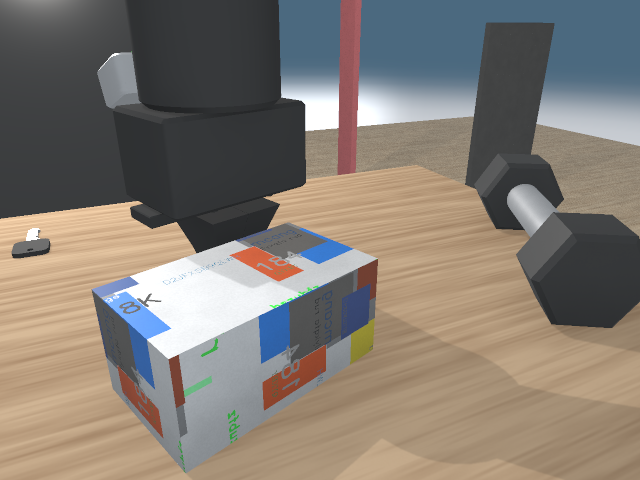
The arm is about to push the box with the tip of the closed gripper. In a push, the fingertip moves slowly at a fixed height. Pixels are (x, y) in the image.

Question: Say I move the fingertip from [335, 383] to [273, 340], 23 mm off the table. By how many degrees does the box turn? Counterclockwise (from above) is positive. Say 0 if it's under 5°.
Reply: 0
